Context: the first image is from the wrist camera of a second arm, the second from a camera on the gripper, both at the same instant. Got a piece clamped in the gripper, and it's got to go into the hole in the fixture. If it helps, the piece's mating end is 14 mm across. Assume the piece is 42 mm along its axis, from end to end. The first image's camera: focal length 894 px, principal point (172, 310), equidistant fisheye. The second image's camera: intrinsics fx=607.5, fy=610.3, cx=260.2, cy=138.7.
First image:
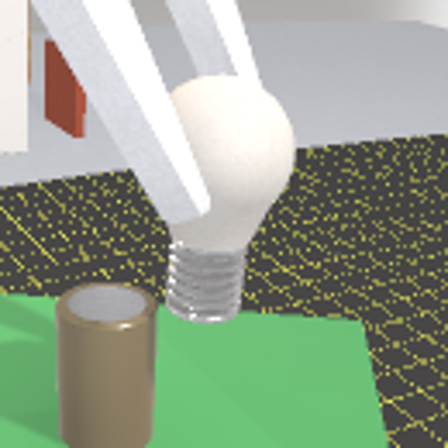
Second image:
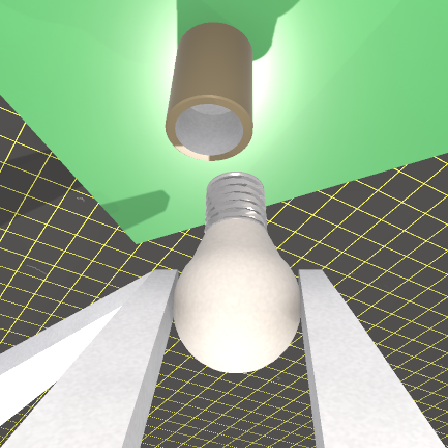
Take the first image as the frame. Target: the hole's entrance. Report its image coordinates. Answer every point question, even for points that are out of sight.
(106, 303)
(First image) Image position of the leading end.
(201, 307)
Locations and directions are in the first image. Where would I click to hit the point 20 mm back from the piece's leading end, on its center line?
(213, 204)
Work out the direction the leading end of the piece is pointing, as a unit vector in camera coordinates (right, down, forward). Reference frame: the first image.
[-0.09, 0.89, 0.44]
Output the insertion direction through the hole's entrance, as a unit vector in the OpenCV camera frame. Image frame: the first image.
[-0.04, 0.89, 0.45]
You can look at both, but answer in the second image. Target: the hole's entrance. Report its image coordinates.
(209, 130)
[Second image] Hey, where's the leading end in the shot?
(235, 189)
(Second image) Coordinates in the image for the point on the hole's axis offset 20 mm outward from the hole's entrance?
(203, 199)
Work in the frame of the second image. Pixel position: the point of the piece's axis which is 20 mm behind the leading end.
(236, 262)
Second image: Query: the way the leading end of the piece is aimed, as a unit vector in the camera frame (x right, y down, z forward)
[-0.04, -0.70, 0.71]
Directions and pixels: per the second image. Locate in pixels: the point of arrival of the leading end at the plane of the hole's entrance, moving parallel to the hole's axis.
(235, 185)
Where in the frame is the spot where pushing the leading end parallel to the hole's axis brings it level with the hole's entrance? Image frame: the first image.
(201, 315)
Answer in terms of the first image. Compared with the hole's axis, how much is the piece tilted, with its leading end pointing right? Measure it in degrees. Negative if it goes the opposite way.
-3
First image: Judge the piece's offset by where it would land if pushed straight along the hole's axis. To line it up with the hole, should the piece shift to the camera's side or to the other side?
the other side
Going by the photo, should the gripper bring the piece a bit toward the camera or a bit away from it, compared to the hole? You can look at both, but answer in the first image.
A bit away from the camera, 3.5 mm.
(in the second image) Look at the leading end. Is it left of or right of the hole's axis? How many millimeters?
6.5 mm right
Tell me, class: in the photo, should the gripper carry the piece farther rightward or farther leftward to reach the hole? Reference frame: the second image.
It should carry it farther leftward.
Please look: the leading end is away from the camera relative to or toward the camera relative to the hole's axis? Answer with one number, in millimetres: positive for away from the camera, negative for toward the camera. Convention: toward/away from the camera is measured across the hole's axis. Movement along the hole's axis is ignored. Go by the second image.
16.6
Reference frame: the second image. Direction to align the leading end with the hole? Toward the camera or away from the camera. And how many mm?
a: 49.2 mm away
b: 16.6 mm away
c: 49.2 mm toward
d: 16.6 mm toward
d
